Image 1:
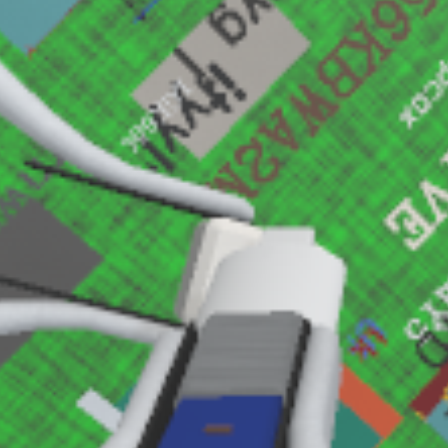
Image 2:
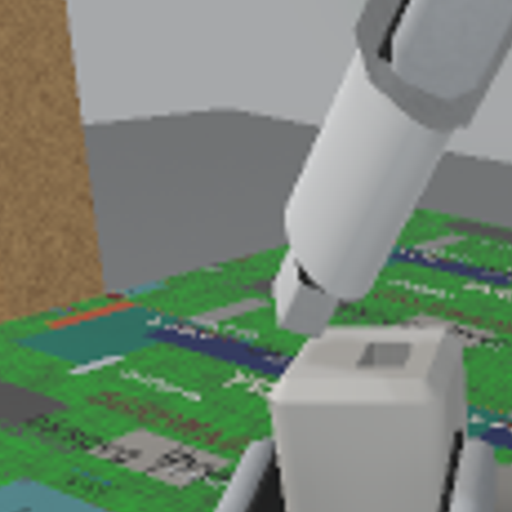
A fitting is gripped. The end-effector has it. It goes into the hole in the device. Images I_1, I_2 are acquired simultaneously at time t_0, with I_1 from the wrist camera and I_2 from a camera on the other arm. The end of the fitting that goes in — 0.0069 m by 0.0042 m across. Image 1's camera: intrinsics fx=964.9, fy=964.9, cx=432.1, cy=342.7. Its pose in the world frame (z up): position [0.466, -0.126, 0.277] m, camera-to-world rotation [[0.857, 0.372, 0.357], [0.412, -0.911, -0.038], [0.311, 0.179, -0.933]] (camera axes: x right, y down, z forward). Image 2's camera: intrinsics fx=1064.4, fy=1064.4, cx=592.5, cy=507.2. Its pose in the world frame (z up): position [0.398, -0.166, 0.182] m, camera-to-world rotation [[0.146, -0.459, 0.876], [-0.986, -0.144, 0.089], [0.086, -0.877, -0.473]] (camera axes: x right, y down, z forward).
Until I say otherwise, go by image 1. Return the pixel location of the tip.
(289, 241)
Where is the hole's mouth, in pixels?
(250, 298)
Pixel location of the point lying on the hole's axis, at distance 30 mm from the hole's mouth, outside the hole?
(295, 312)
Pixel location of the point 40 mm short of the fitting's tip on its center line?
(237, 425)
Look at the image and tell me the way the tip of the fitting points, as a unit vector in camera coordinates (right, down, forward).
[0.01, -0.55, 0.84]
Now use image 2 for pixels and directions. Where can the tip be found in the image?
(296, 311)
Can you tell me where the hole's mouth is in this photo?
(386, 354)
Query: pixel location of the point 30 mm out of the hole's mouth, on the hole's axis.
(351, 3)
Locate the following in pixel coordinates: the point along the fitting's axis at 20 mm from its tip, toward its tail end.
(383, 134)
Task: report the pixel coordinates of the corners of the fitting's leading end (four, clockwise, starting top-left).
(271, 283), (313, 295), (321, 340), (278, 328)
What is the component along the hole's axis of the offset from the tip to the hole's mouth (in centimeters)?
0.33 cm
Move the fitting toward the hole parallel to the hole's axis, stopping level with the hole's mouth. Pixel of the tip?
(300, 345)
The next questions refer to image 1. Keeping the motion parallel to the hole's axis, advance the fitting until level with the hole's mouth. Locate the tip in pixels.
(285, 241)
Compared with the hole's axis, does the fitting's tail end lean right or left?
Left
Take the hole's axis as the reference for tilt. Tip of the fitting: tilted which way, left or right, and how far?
18° to the right
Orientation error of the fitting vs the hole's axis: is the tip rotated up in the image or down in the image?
Up
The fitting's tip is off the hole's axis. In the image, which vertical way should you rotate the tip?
Down
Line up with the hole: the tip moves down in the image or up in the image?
Down
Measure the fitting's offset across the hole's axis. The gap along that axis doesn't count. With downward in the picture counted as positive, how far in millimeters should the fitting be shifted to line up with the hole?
+7.7 mm
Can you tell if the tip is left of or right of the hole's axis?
Right
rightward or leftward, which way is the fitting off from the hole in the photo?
rightward
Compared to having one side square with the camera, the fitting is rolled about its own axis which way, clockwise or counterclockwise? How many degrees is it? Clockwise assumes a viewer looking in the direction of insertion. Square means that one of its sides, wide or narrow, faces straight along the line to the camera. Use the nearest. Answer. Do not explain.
Counterclockwise, 20°
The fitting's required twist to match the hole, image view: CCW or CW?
CW
